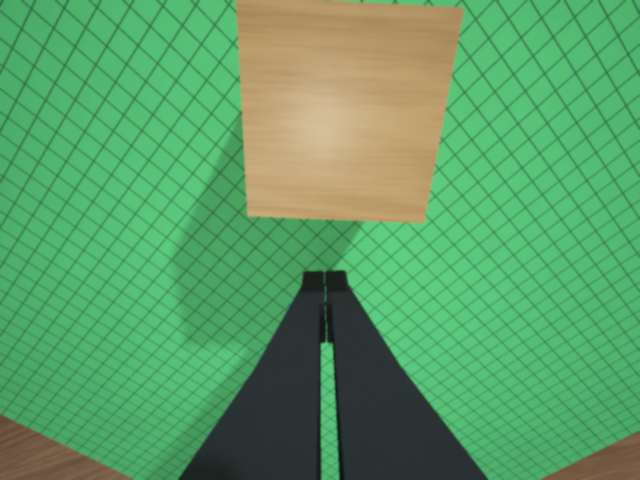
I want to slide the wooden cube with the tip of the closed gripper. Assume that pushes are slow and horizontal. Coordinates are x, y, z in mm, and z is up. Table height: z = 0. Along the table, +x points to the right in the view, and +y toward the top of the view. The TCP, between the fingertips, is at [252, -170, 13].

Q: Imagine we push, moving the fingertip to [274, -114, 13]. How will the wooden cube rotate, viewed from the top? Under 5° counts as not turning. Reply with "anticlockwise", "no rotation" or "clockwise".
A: anticlockwise
